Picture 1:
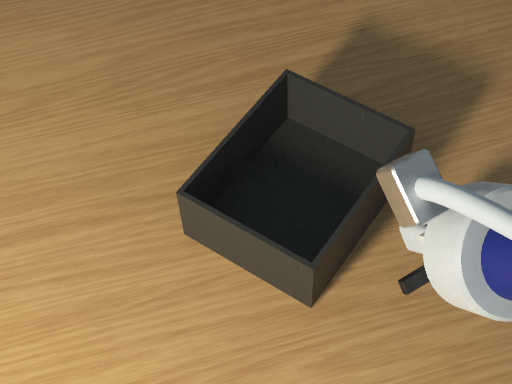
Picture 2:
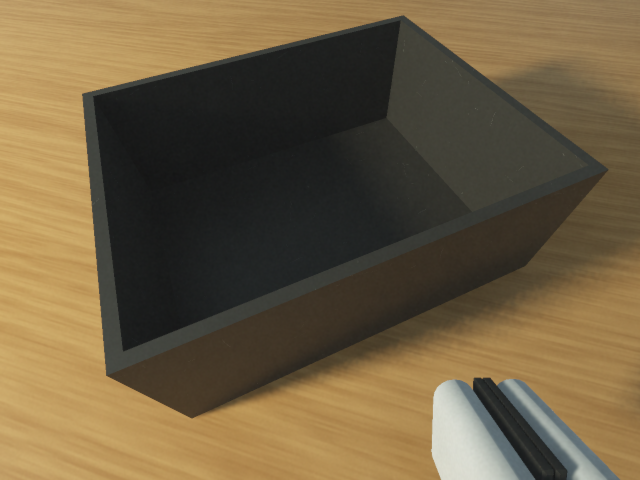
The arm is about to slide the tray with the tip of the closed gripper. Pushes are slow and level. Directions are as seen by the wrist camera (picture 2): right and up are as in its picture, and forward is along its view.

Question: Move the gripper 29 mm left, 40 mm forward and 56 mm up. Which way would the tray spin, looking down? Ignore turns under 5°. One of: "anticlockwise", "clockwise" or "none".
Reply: none

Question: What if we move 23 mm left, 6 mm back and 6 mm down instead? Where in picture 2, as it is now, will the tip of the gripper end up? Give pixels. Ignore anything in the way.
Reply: (384, 462)

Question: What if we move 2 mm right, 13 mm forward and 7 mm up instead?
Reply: (464, 372)

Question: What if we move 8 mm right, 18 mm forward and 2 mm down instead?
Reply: (479, 396)
